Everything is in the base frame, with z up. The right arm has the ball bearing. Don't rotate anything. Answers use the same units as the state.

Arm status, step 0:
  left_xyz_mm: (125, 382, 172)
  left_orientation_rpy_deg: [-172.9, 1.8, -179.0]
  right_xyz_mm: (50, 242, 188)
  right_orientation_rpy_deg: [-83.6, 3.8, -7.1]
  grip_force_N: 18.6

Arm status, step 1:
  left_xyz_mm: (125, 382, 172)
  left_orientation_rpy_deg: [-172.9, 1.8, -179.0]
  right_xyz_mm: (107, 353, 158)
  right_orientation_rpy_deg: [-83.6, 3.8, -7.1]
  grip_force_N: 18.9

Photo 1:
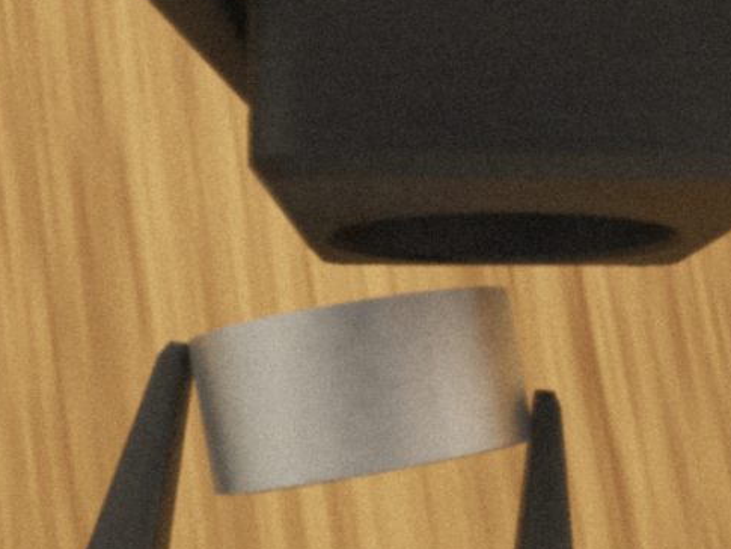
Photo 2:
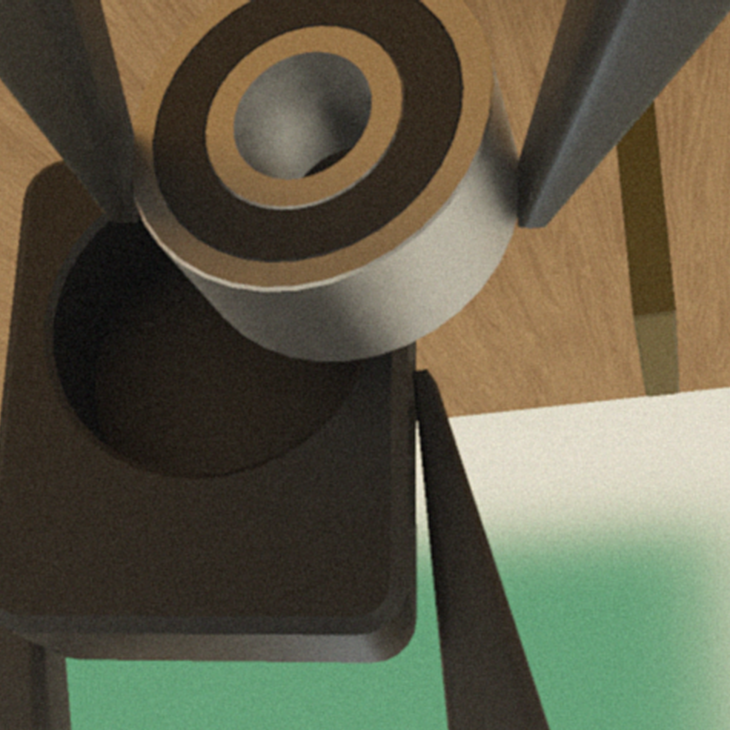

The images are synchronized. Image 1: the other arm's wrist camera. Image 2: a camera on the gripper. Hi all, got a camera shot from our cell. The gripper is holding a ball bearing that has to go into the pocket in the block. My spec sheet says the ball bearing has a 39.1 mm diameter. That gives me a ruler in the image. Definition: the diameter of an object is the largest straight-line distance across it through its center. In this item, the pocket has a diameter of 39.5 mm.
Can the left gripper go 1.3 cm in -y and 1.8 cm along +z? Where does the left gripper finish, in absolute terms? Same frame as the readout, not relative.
(125, 369, 190)
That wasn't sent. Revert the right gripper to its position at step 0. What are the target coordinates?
(50, 242, 188)
